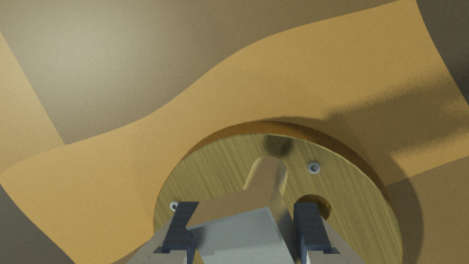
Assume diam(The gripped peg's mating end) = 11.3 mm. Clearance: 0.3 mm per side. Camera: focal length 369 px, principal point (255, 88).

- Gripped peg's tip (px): (269, 172)
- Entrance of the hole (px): (312, 210)
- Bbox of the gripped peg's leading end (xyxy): [251, 155, 287, 188]
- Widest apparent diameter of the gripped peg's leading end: 37 px
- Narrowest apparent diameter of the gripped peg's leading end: 32 px
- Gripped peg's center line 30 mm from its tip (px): (249, 237)
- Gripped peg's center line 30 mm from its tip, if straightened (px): (249, 237)
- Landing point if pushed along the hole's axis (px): (274, 157)
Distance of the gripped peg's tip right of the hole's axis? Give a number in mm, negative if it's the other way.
-15.8
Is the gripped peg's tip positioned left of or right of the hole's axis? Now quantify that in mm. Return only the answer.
Left, 15.8 mm
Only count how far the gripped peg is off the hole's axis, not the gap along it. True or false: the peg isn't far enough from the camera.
True
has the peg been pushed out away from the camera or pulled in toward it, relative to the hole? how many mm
pulled in toward the camera, 17.4 mm
